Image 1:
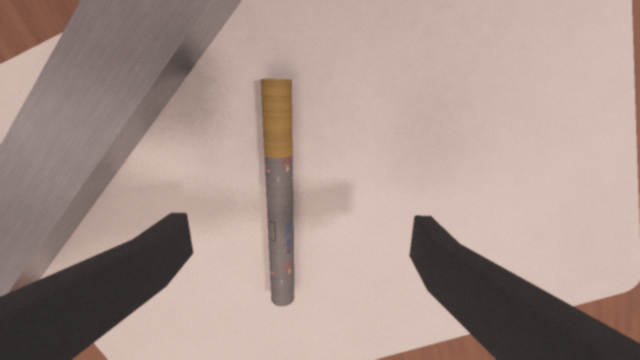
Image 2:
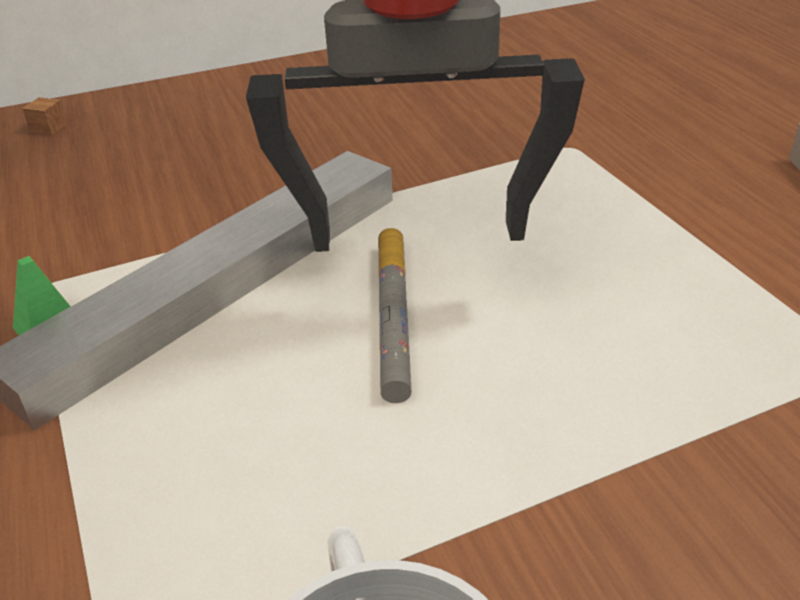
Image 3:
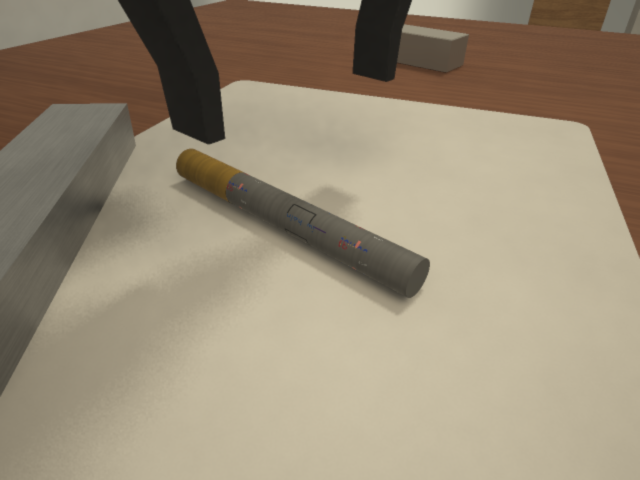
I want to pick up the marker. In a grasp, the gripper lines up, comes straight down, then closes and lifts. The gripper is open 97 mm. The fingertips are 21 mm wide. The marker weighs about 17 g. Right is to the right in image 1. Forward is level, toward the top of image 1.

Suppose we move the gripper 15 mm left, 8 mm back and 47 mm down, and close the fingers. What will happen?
It's held firmly, and lifts cleanly.
